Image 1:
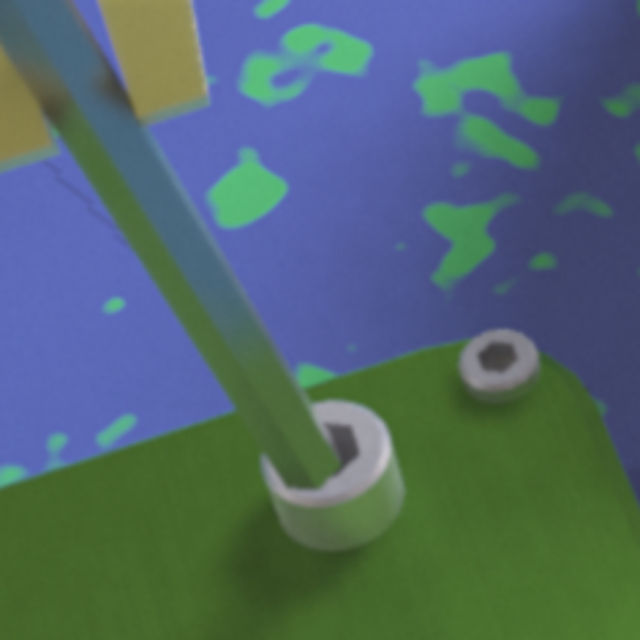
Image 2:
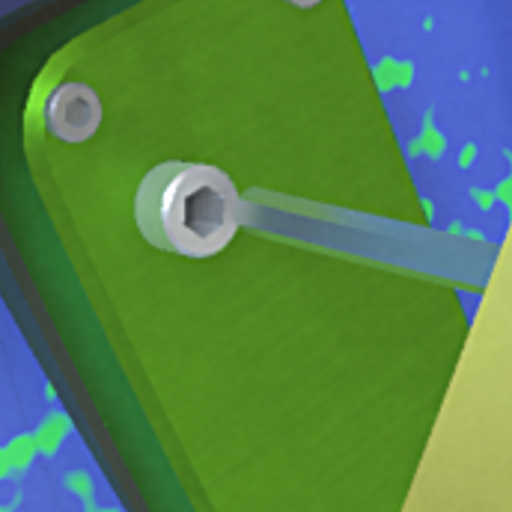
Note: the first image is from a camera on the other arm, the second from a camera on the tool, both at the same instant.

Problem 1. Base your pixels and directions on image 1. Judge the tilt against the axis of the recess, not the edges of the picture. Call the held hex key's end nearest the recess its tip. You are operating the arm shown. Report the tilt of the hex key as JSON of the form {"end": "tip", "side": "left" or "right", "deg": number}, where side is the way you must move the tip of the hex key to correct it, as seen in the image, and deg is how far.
{"end": "tip", "side": "left", "deg": 8}

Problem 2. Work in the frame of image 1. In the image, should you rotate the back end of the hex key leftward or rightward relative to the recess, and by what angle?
Rightward, 8°

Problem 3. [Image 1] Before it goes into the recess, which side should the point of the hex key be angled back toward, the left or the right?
It should be angled back toward the left.

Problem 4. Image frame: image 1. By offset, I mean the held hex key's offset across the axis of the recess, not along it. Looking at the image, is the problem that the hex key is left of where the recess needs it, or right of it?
It's left of it.

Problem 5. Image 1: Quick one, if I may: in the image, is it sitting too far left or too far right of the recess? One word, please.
left

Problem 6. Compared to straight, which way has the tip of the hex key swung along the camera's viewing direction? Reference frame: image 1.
Away from the camera

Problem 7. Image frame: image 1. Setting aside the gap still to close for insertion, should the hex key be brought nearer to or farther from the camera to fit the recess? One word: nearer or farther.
farther

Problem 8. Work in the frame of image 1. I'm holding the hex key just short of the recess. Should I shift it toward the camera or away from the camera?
I should shift it away from the camera.
